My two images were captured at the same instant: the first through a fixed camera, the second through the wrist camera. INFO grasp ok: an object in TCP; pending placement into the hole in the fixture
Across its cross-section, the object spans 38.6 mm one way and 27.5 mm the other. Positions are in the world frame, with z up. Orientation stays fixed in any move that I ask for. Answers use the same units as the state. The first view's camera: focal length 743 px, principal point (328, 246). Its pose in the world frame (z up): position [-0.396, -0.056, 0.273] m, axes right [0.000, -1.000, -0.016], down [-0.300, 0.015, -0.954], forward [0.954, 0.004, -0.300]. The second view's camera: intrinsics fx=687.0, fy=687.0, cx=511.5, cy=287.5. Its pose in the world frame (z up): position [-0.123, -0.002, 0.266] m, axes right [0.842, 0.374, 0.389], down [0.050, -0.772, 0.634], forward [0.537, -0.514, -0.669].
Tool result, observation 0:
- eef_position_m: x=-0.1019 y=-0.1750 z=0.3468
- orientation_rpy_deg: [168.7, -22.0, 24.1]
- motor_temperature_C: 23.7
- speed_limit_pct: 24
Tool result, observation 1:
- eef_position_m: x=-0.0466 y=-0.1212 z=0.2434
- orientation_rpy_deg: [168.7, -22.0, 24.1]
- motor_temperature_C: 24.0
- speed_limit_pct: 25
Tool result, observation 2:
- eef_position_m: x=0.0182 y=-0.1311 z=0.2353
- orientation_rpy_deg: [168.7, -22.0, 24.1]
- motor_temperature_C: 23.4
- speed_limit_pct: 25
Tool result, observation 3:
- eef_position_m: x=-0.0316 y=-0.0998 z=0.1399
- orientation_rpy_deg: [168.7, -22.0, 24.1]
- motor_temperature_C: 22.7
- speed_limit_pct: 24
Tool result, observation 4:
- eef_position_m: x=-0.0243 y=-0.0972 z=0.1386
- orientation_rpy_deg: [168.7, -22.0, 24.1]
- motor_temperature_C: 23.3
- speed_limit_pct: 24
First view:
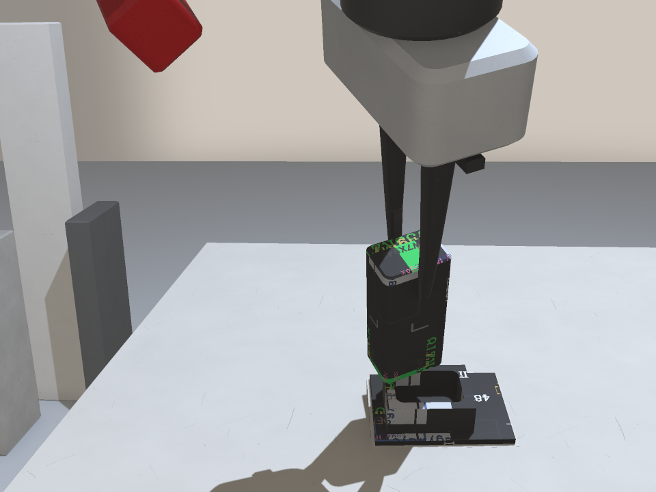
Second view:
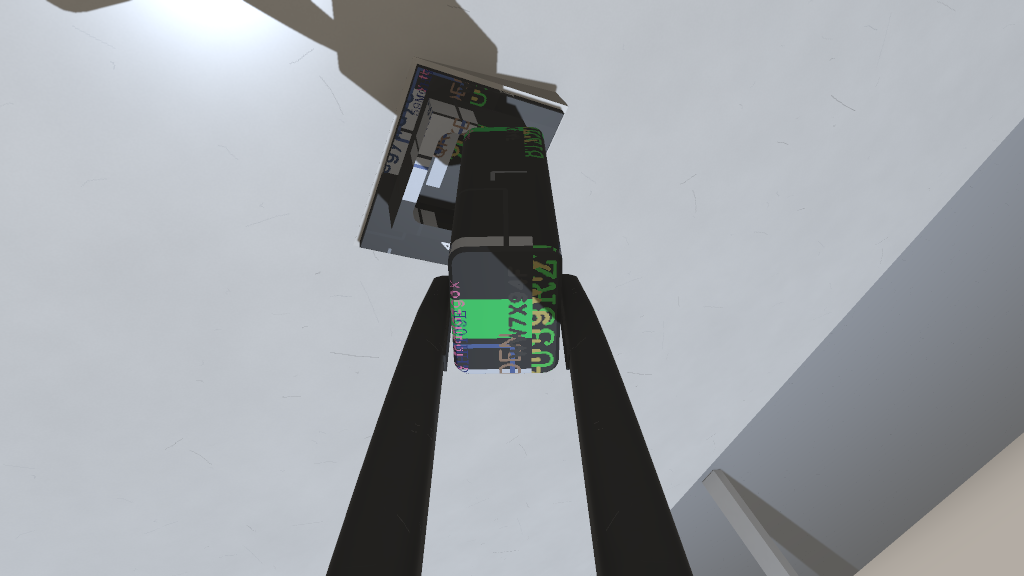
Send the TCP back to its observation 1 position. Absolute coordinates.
x=-0.0466 y=-0.1212 z=0.2434
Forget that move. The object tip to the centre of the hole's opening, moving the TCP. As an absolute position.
x=-0.0305 y=-0.1108 z=0.1234
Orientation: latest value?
[168.7, -22.0, 24.1]
